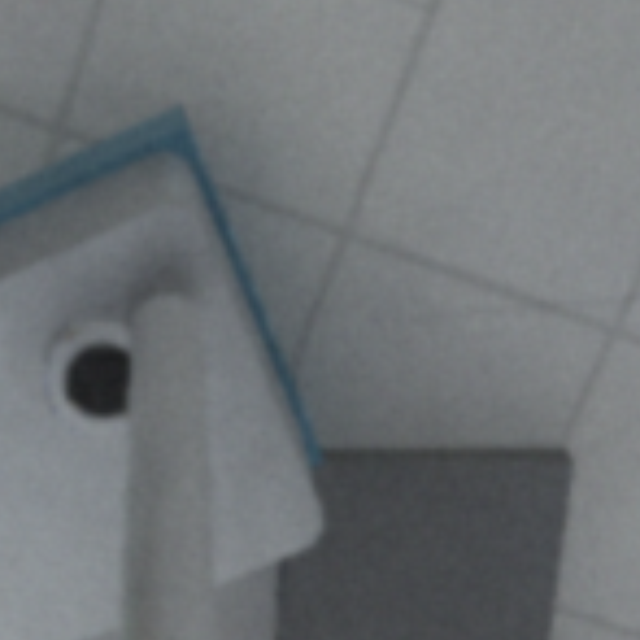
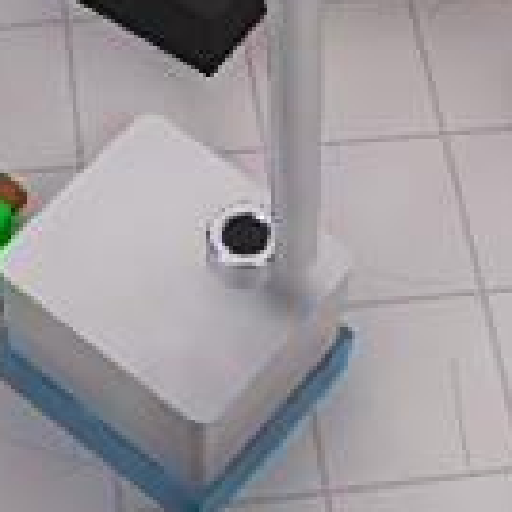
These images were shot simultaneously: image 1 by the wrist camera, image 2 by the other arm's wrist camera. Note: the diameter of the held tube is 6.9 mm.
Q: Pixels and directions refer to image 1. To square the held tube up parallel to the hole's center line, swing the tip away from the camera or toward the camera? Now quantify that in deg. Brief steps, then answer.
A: If it were straight, the held tube would be seen about 16° from end-on
It's seen about 20° from end-on
Its rear end leans 20 - 16 = 4° away from the camera, so its tip points toward the camera
=> away, 4°

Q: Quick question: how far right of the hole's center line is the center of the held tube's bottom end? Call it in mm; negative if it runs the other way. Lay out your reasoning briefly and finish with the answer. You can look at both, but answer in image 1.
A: Tip at [167, 329], hole at [103, 382]
Gap along the axis ≈ 0.4 mm
Pushed straight in, it lands at [167, 328]
Its miss has a component of 66.5 px right
Scale that way ≈ 10.38 px/mm
Offset = 66.5 / 10.38 = 6.4 mm
=> 6.4

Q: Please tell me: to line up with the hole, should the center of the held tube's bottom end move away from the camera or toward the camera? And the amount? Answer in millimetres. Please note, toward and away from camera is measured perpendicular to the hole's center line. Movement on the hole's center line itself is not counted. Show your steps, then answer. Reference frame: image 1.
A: Image 1: tip at [167, 329], hole at [103, 382]
Image 2: tip at [296, 251], hole at [245, 233]
Let g be the gap along the axis, d the offset away from image 1's camera, and s the offset to the right in image 1
s ≈ 6.4 mm
In image 1 it looks -5.0 mm out along the axis: 0.3 g + 0.95 d - 0.05 s = -5.0
In image 2 it looks -1.8 mm out along the axis: 0.52 g - 0.48 d - 0.7 s = -1.8
Solving: g = 0.5 mm, d = -5.1 mm
=> away, 5.1 mm
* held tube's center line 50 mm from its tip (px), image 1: [167, 569]
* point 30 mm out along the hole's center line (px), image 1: [103, 492]
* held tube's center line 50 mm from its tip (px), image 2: [295, 46]
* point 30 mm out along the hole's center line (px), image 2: [257, 117]
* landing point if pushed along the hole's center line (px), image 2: [295, 252]
